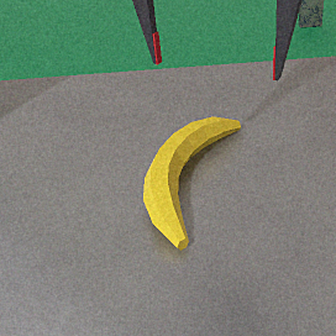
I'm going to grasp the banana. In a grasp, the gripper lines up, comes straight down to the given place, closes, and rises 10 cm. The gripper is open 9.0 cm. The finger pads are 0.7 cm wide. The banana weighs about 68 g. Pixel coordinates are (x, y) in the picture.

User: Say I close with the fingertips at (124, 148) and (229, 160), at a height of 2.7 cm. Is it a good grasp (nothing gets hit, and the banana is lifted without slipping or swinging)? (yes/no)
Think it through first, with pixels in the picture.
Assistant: Way in: clear.
Between the pads: nothing. They close 0.3 cm short of it.
Answer: no
